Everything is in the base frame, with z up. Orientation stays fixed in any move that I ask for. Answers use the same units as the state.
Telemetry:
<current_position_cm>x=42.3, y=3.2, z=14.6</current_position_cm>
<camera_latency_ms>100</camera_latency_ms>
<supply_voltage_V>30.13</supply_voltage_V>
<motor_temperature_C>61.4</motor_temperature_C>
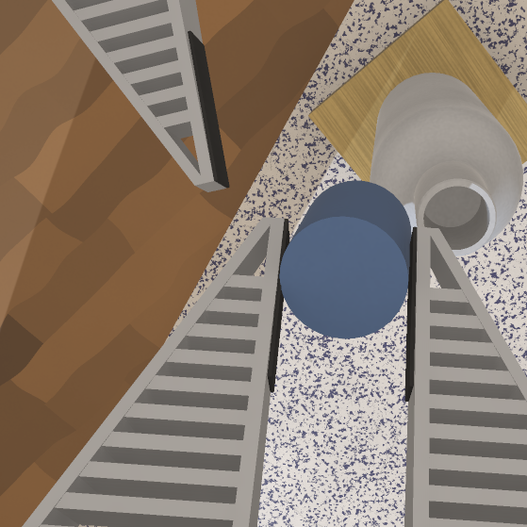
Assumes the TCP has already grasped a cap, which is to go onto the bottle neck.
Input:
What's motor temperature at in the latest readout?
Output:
61.4 C

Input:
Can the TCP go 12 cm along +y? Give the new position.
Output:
x=42.3, y=15.2, z=14.6
